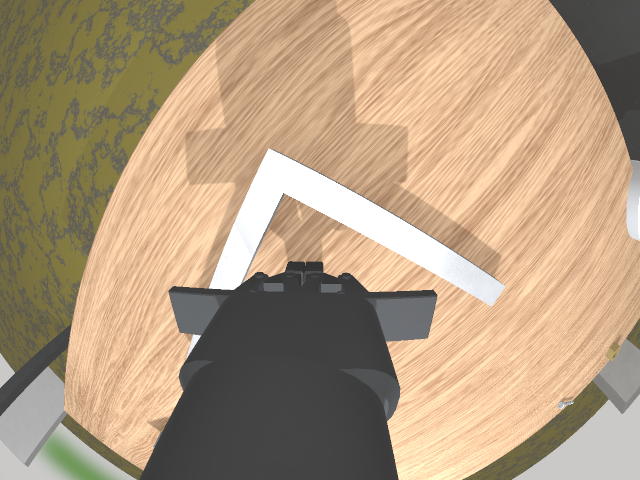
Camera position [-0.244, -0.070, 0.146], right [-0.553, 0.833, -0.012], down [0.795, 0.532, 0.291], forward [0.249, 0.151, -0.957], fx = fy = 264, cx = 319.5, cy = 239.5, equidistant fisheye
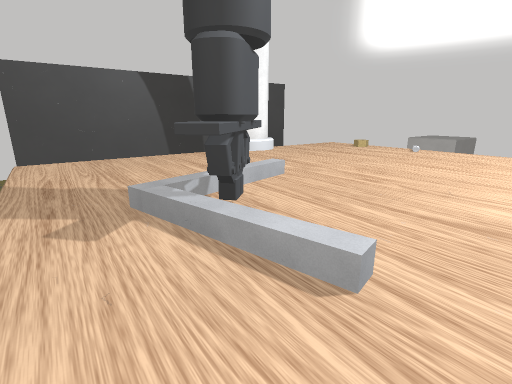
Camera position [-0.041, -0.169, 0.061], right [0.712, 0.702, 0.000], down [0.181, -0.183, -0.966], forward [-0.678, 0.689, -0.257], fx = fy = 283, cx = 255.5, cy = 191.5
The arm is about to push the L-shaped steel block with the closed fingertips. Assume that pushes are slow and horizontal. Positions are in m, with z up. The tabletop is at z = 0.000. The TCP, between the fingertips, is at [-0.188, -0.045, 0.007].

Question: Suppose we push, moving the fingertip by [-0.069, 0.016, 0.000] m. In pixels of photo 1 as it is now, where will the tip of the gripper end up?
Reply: [400, 187]

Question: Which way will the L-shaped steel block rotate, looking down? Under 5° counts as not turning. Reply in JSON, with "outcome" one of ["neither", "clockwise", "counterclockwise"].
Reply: {"outcome": "neither"}

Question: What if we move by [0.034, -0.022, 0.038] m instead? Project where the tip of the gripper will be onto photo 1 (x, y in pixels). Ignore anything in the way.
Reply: [227, 329]

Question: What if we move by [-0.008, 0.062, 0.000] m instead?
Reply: [396, 310]
